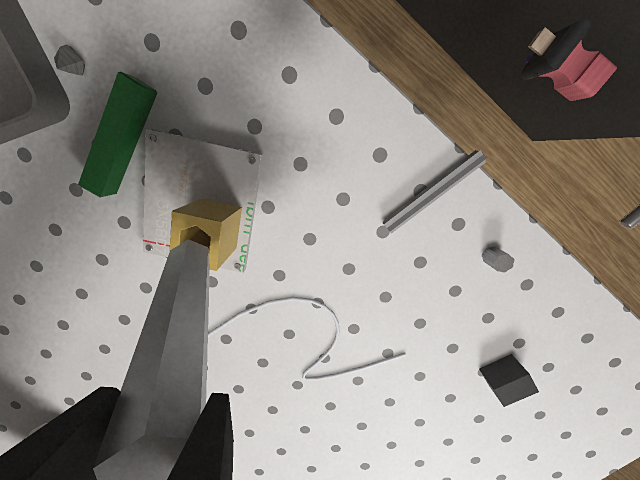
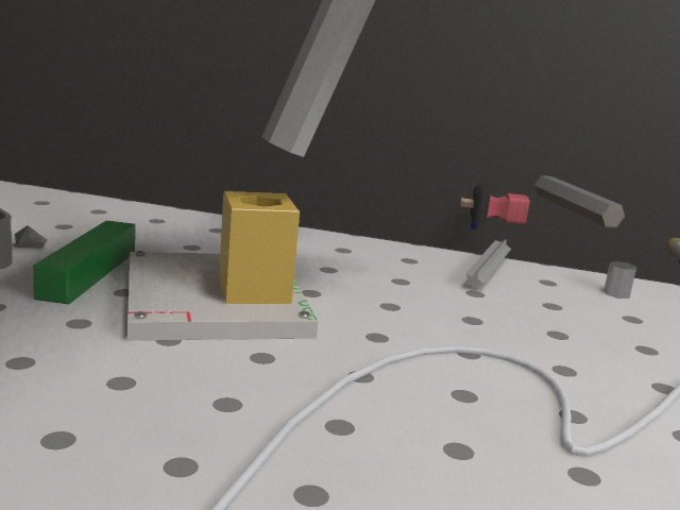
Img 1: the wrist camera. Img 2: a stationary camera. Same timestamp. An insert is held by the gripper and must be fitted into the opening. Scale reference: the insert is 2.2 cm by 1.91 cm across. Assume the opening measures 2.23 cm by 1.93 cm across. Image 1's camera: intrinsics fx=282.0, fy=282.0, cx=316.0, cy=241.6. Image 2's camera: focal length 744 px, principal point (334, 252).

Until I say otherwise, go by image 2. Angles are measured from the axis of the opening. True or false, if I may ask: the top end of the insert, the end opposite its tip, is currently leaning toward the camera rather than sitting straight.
False
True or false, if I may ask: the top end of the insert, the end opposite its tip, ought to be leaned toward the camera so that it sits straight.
True
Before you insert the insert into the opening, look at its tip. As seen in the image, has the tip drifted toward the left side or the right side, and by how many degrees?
The left side, 20 degrees
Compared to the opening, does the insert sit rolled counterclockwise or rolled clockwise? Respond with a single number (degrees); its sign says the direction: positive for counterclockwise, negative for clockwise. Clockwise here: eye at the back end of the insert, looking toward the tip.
+10
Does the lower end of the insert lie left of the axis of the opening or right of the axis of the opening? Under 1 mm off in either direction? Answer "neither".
right
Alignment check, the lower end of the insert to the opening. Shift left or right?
left
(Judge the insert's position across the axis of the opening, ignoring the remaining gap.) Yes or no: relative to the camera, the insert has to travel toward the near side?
Yes
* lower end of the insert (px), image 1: (190, 257)
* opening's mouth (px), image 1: (194, 242)
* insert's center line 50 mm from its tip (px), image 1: (181, 308)
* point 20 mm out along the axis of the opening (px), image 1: (179, 252)
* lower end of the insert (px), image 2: (282, 146)
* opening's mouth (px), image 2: (260, 200)
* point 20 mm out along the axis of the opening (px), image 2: (263, 159)
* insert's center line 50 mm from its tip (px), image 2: (327, 48)
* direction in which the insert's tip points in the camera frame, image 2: [-0.42, 0.89, 0.18]
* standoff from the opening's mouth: 26 mm
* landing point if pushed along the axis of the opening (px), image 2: (278, 200)
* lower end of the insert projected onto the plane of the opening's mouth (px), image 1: (208, 242)
